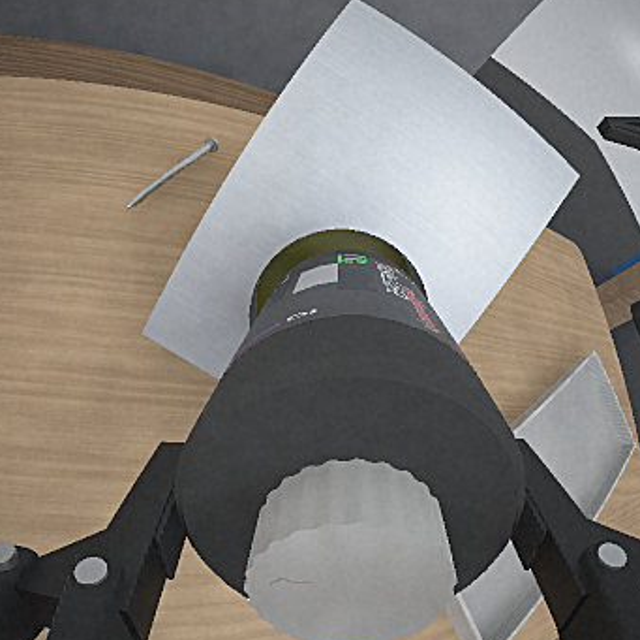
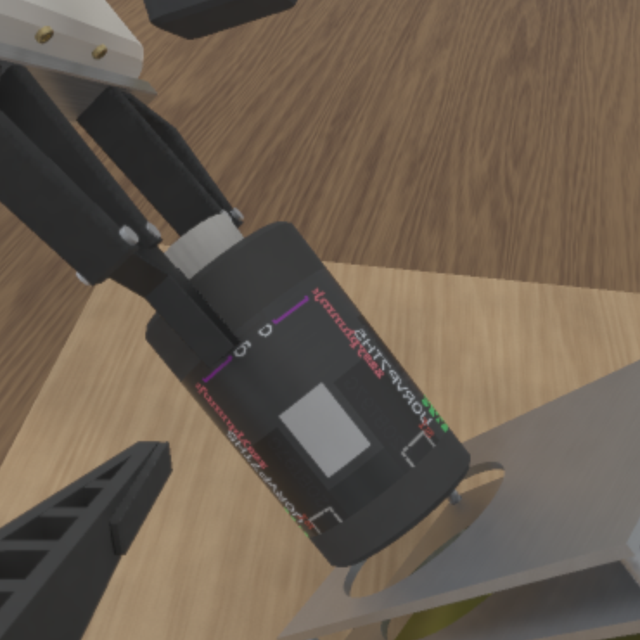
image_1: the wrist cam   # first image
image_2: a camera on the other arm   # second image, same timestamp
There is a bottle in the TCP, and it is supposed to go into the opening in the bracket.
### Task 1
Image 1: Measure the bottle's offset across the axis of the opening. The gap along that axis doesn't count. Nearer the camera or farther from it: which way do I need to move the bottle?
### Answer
Nearer the camera.
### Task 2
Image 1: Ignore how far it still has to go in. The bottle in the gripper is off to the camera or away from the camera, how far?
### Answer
Away from the camera, 2 mm.
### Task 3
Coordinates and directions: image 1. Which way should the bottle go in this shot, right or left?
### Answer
It should go left.
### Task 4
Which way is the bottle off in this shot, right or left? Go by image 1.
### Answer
It's off to the right.
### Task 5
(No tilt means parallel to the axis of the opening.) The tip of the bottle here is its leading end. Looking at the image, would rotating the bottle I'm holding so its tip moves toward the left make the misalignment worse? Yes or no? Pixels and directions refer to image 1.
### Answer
No
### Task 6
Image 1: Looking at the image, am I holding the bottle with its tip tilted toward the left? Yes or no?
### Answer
No
